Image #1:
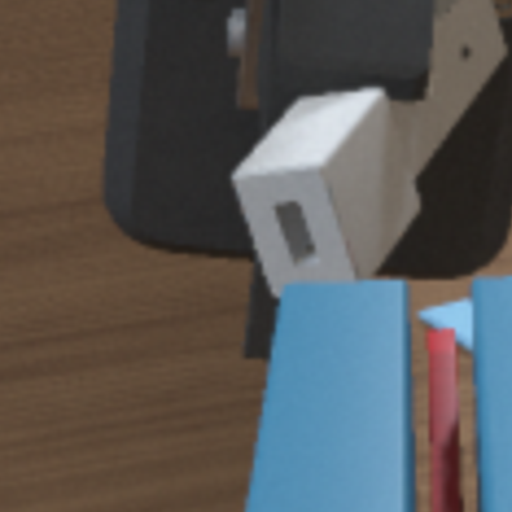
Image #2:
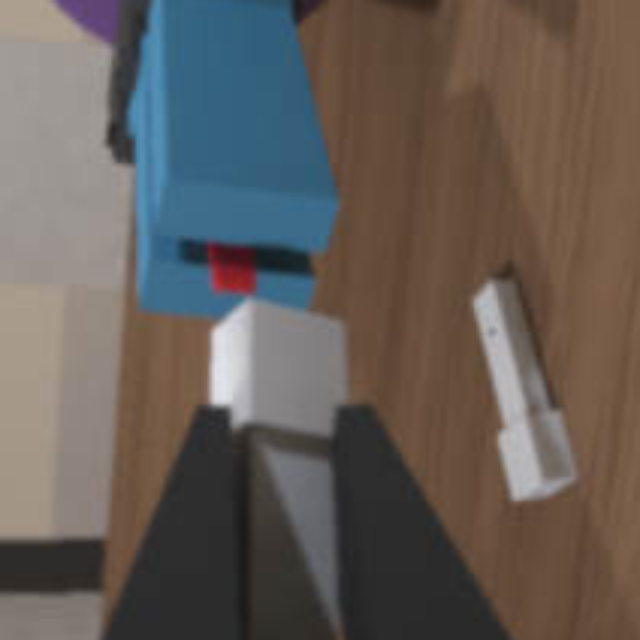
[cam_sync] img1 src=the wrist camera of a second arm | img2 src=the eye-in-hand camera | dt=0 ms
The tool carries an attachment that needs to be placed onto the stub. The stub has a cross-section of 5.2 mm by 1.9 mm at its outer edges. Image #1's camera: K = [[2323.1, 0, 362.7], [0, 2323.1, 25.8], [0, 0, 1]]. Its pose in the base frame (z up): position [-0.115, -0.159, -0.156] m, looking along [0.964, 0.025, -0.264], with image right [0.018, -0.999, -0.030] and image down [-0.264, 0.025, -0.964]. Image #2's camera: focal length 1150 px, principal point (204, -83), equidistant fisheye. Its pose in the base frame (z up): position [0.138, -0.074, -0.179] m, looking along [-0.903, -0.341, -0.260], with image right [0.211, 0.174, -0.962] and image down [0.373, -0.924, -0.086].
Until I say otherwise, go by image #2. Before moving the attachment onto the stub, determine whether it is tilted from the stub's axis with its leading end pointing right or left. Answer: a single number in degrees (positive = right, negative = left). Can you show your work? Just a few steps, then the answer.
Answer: Leading end at (278, 326)
30 mm back along its center line: (281, 610)
If it were straight, that would be at (317, 558)
The difference has a component of 42.5 px left
At about 11.84 px/mm, that's 42.5 / 11.84 = 3.6 mm
Its tail end leans asin(3.6 / 30) = 7° that way, so its leading end points right
Final answer: 7
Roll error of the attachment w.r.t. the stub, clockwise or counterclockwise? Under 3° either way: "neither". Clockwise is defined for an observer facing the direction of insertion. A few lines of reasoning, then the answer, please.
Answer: Across its leading end, its midline runs from (228, 314) to (327, 338)
Matched to the stub, that would run from (223, 320) to (332, 331)
So it's rolled about 15° clockwise
Final answer: clockwise
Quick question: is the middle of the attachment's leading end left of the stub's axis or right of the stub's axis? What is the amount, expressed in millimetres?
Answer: 4.1 mm right
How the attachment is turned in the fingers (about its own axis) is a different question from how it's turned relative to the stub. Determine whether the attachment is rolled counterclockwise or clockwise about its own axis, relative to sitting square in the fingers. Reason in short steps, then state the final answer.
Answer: Across its leading end, its midline runs from (228, 314) to (327, 338)
Square in the fingers, that would run from (222, 325) to (334, 327)
So it's rolled about 25° clockwise
Final answer: clockwise
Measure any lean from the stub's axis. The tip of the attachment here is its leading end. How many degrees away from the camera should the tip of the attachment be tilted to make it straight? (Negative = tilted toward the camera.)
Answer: 19°
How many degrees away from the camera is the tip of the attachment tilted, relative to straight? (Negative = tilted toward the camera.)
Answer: -19°
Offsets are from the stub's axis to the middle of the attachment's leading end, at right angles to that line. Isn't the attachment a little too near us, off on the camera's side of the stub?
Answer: Yes
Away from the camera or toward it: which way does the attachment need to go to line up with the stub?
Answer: away
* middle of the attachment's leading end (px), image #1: (296, 234)
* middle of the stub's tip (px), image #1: (442, 357)
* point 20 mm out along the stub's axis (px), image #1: (437, 216)
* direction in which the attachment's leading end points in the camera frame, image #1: [-0.36, 0.41, -0.84]
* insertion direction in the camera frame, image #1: [-0.01, 0.41, -0.91]
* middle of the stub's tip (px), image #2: (235, 289)
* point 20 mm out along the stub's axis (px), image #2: (249, 405)
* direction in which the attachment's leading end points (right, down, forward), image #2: [0.02, -0.65, 0.76]
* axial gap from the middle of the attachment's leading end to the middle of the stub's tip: 19.3 mm
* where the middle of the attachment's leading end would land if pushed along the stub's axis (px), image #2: (260, 217)
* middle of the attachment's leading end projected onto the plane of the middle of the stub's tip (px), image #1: (285, 370)
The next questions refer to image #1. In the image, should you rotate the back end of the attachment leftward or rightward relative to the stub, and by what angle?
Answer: Leftward, 20°
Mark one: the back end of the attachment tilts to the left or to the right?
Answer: right
